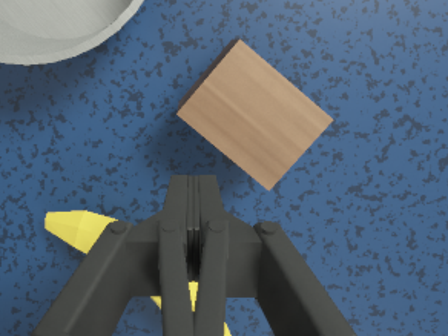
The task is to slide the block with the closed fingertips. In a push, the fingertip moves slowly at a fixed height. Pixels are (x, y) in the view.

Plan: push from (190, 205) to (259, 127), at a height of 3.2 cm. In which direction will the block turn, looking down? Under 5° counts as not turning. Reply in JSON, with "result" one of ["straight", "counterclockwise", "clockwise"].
{"result": "counterclockwise"}
